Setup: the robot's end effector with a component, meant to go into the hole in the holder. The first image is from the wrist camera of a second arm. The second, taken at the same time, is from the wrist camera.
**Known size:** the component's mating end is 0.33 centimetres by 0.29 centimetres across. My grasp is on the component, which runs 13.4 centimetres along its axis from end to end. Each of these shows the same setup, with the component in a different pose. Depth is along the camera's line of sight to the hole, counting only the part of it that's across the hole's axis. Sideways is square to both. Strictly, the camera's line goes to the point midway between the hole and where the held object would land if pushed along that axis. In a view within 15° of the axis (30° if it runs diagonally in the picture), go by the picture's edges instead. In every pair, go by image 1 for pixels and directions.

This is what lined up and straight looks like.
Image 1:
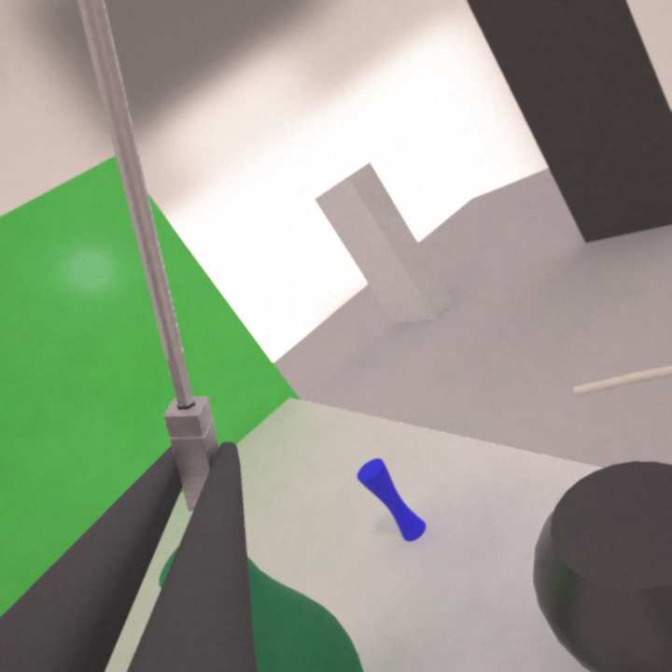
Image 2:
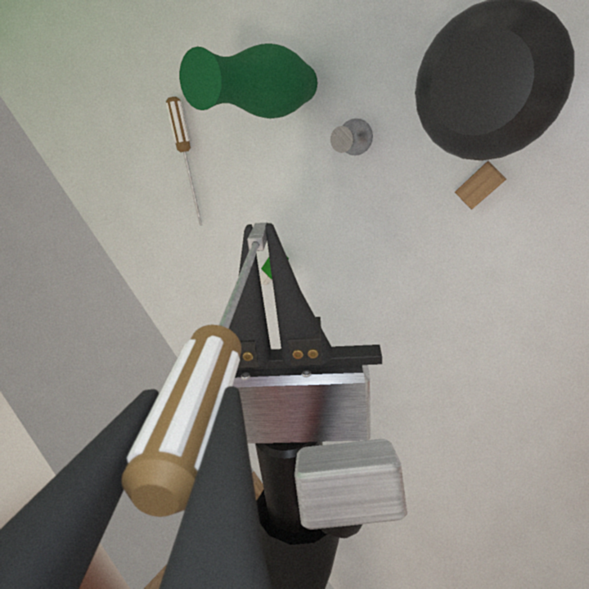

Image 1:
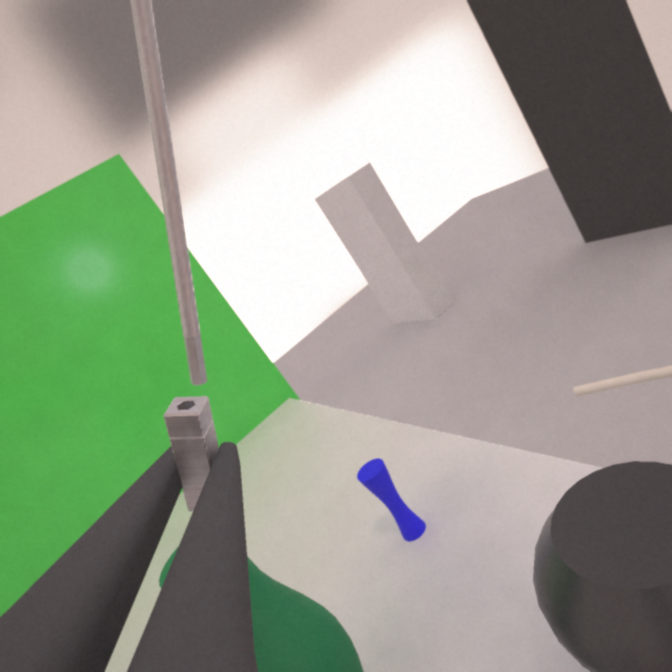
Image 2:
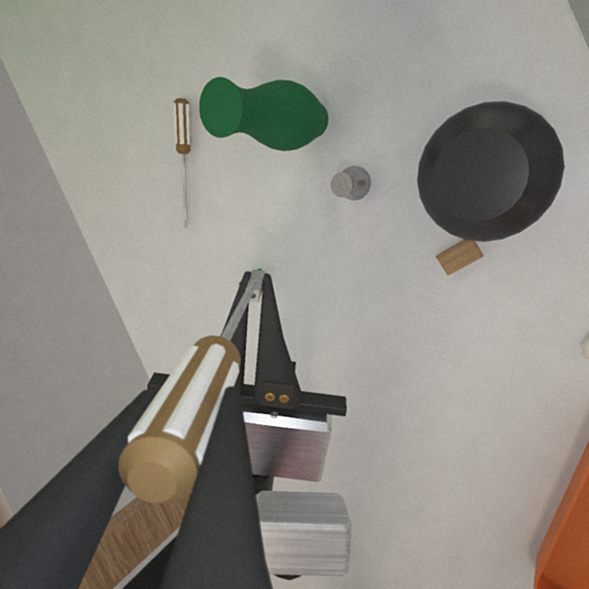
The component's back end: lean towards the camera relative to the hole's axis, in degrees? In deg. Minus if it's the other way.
-9
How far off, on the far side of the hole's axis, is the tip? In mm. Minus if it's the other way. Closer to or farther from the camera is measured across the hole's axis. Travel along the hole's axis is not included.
6.6
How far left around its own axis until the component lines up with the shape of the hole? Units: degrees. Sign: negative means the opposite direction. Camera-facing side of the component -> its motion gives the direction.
6
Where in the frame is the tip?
(199, 382)
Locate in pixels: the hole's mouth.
(186, 404)

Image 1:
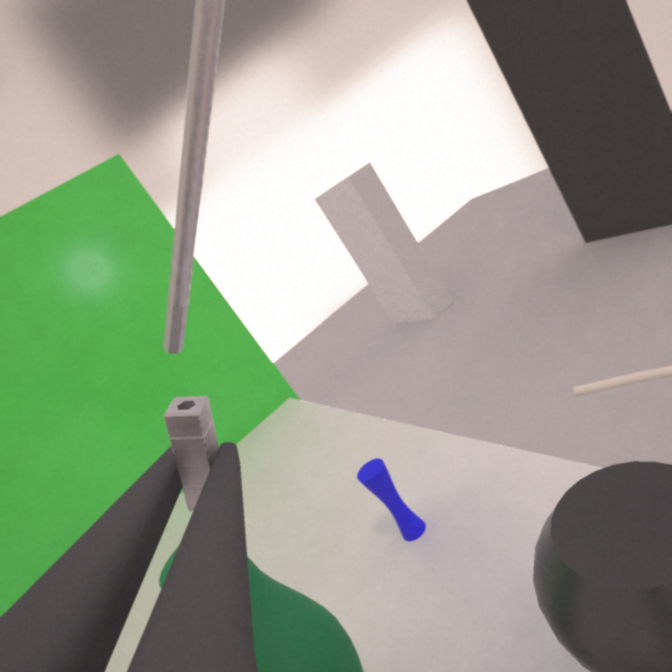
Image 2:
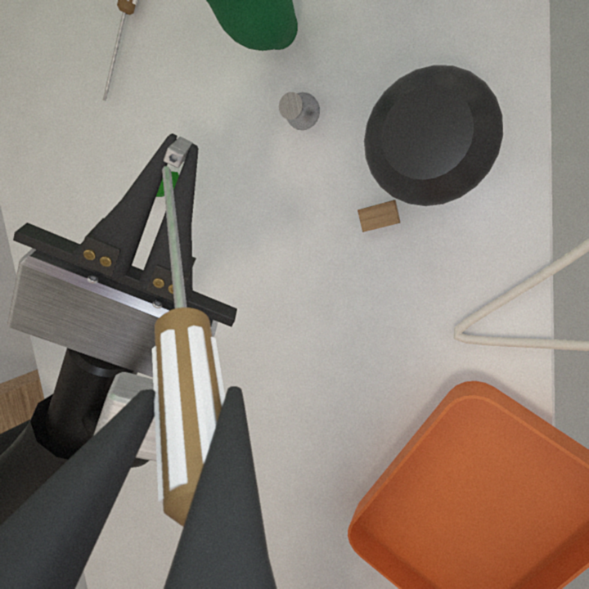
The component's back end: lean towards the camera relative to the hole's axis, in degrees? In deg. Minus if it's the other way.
15
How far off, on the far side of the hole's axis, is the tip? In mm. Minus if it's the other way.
-1.2
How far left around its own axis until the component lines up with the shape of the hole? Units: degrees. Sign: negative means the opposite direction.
19
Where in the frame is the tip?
(173, 349)
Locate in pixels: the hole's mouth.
(186, 404)

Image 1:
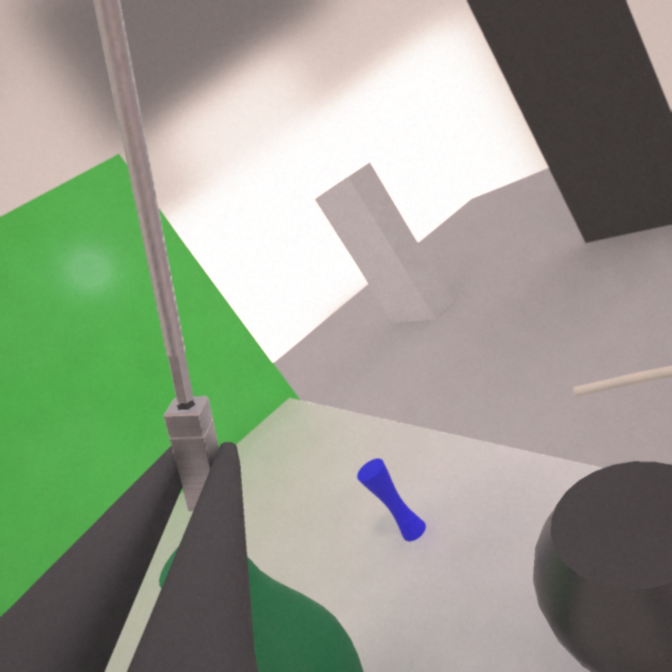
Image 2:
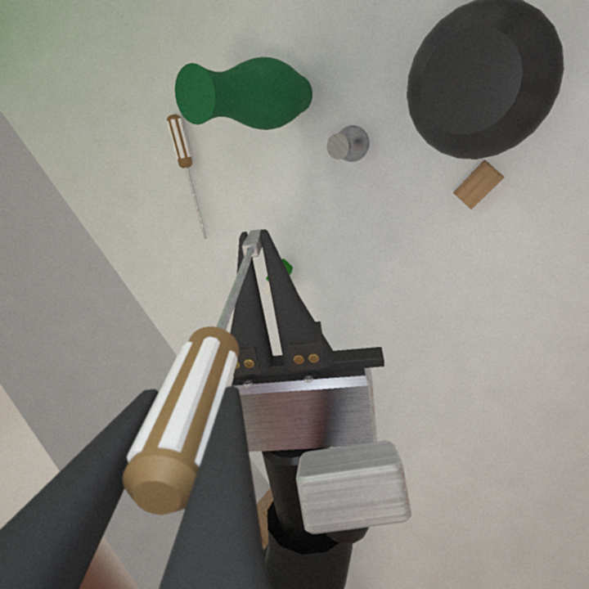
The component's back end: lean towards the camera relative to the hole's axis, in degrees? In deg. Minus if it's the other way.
1
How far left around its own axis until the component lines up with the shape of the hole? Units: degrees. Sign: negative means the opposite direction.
1
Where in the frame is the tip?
(185, 399)
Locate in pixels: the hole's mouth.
(186, 404)

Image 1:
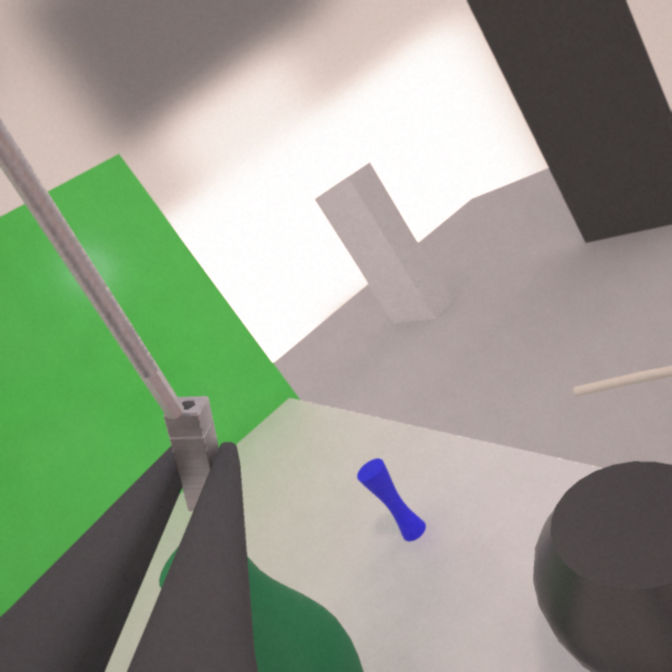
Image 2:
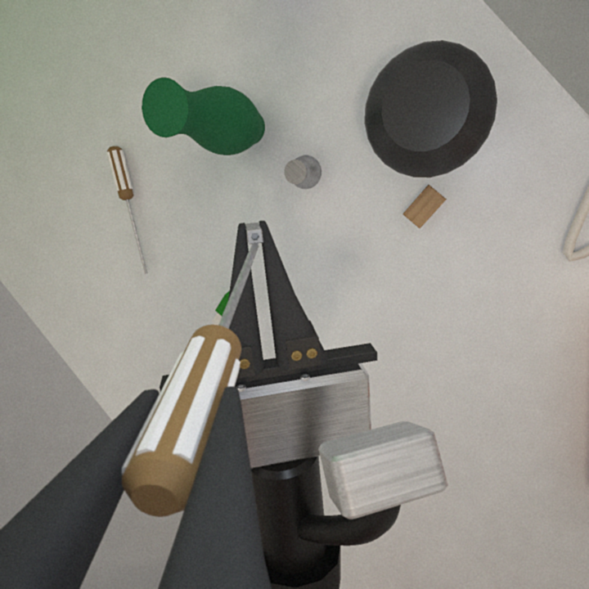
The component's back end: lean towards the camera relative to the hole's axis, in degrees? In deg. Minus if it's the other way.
3
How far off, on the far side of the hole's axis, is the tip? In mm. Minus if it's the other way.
-3.3
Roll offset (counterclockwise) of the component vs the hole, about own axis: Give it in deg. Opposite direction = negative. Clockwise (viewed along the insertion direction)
-20
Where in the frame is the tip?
(176, 413)
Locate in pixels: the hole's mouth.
(186, 404)
